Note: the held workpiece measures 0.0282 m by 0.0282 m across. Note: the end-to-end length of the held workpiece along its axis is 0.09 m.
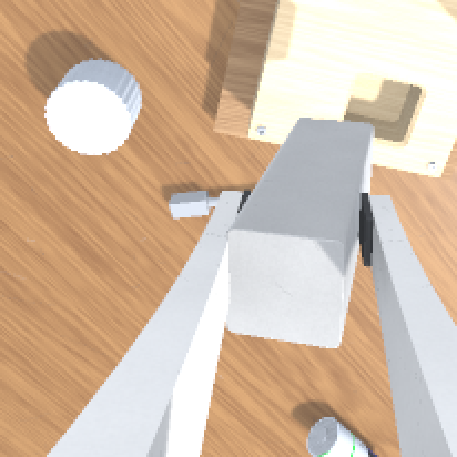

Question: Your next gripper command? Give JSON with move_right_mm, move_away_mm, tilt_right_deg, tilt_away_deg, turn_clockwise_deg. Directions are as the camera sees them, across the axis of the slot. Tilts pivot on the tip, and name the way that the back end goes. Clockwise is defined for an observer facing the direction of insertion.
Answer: {"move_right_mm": 21.3, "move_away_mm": 9.5, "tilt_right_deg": 8, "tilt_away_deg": 14, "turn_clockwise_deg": 13}
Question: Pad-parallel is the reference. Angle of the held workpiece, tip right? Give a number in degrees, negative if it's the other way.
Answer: 9
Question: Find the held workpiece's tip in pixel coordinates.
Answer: (333, 156)
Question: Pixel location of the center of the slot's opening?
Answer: (381, 111)
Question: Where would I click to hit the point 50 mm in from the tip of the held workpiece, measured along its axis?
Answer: (311, 215)
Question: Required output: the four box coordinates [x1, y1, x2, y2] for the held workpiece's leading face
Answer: [294, 116, 374, 196]
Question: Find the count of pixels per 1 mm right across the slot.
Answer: 2.3
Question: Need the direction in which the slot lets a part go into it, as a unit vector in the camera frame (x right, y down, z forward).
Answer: [0.04, -0.45, 0.89]
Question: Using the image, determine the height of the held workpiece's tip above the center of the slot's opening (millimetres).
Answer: 44.7 mm
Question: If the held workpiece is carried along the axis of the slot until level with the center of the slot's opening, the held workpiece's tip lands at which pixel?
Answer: (328, 99)
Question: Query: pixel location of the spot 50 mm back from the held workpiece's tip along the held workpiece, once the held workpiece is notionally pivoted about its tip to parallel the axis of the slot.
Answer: (341, 248)
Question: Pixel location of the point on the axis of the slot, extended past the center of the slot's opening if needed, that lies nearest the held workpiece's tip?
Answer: (394, 169)
